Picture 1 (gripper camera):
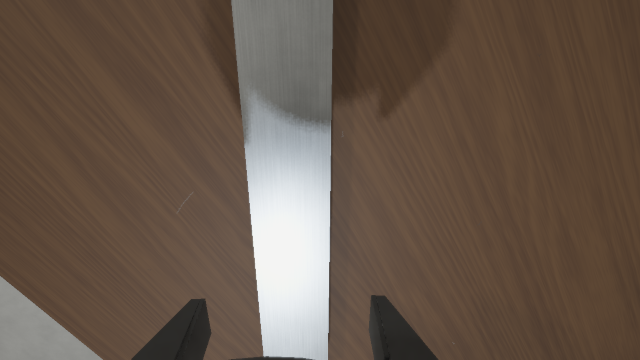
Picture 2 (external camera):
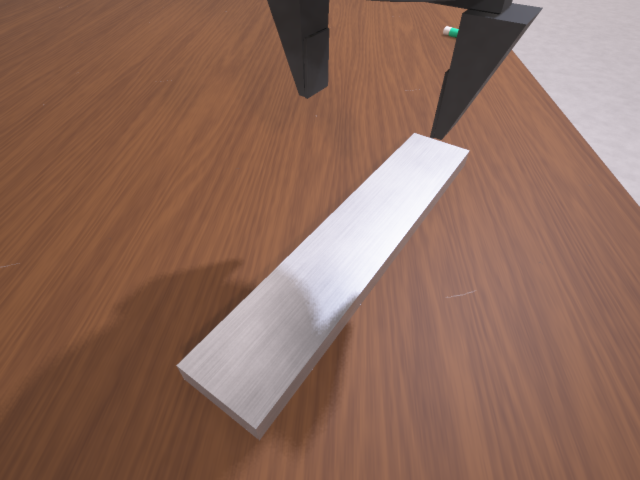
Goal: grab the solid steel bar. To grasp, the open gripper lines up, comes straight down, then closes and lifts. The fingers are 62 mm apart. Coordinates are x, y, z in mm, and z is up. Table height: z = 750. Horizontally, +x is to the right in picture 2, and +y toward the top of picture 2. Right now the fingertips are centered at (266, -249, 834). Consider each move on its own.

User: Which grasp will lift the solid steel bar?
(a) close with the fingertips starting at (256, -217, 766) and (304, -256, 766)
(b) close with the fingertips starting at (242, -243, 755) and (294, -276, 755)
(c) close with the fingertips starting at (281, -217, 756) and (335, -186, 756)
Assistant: (b)
